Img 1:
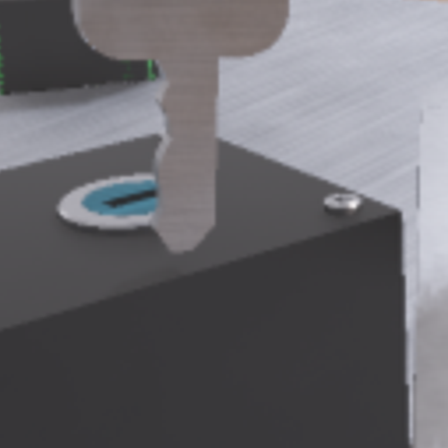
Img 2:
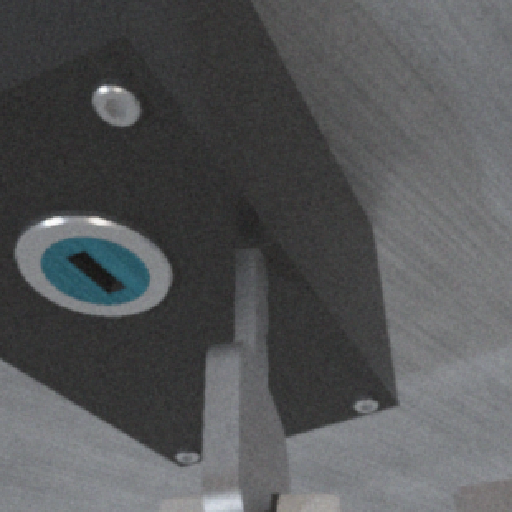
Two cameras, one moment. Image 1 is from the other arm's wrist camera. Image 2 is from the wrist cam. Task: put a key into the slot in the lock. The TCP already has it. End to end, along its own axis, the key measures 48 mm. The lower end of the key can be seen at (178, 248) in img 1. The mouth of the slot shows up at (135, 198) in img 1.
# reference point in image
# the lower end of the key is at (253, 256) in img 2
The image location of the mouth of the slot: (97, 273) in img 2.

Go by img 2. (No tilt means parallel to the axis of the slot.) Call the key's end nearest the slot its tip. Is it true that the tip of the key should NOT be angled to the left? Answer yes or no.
no
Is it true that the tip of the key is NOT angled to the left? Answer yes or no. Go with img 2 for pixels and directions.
yes
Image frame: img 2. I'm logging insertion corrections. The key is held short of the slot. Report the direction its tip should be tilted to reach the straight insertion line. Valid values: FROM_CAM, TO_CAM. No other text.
TO_CAM
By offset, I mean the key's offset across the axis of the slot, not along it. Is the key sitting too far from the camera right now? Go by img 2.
No
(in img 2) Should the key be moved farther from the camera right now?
Yes
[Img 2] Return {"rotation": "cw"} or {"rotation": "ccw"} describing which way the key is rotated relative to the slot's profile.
{"rotation": "cw"}
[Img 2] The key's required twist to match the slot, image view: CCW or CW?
CCW
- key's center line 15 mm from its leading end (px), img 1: (180, 126)
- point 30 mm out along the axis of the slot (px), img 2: (91, 462)
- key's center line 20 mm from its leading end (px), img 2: (253, 367)
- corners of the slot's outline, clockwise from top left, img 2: (64, 257), (84, 250), (127, 287), (108, 294)
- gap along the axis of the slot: 0.5 mm
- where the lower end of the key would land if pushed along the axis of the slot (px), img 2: (253, 253)
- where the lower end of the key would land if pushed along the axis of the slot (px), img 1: (178, 252)
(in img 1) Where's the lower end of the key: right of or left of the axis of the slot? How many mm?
4.9 mm right
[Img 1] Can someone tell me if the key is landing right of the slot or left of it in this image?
It's landing right of it.
